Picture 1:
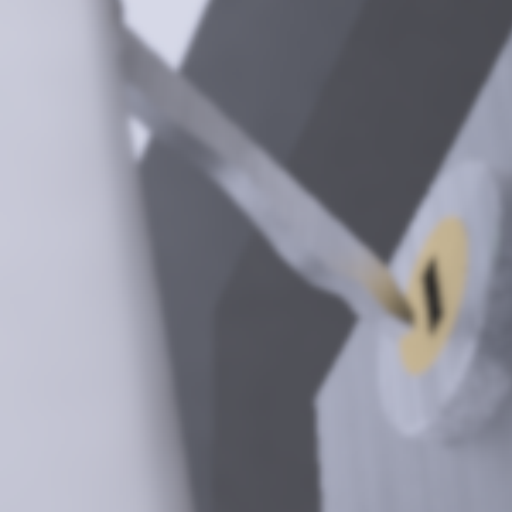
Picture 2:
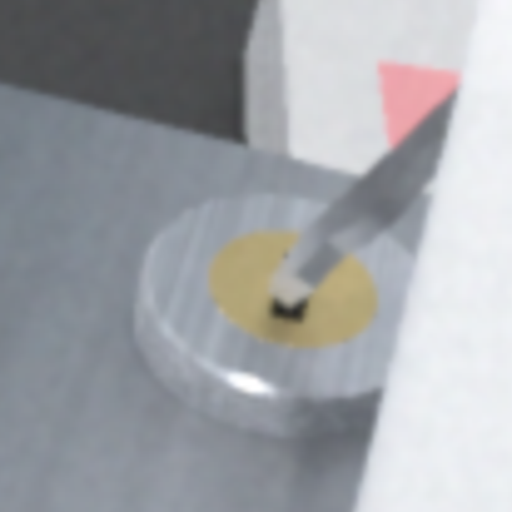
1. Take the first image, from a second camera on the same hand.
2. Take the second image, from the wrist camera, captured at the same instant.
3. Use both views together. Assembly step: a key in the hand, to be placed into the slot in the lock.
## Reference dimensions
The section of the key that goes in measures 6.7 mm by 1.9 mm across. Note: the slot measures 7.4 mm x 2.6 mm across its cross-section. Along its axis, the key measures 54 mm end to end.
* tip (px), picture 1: (404, 326)
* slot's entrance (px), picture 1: (433, 295)
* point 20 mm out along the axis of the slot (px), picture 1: (190, 231)
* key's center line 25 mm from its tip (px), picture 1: (178, 118)
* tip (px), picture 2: (280, 291)
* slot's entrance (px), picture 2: (294, 287)
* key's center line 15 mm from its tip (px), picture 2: (419, 160)
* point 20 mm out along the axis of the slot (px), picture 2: (357, 73)
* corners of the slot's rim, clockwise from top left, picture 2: (285, 251), (318, 259), (303, 324), (268, 316)
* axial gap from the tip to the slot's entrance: 2.3 mm
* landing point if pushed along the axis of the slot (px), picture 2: (273, 315)
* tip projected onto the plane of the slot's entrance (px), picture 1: (432, 333)

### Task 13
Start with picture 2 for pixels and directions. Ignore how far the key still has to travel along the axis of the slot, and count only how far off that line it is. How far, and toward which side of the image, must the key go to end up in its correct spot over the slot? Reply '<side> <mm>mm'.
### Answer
right 0.8mm

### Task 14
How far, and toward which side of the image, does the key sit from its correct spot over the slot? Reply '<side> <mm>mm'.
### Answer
left 0.8mm

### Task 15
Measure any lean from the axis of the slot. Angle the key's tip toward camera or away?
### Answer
away

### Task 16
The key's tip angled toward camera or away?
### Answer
toward

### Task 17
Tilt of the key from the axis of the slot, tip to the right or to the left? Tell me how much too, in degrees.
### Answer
left, 26.8°

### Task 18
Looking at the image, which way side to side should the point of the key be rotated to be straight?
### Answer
Right

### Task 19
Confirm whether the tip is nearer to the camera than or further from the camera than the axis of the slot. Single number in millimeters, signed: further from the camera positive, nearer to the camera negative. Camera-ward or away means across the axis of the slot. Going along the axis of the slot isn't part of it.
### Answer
-3.5

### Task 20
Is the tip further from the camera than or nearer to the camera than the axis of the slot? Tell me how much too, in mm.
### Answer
nearer, 3.5 mm

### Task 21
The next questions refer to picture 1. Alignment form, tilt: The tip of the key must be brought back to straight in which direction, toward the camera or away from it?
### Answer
The tip must be brought back 13.1° toward the camera.

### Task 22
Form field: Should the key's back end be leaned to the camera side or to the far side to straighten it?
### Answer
The back end should be leaned 13.1° to the far side.

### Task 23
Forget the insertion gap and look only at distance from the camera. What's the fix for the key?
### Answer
Move it away from the camera.

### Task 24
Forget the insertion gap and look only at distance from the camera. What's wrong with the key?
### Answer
Too close to the camera.

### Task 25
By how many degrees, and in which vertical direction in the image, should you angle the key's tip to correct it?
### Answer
24.5° up

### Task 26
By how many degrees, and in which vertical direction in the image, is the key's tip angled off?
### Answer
24.5° down
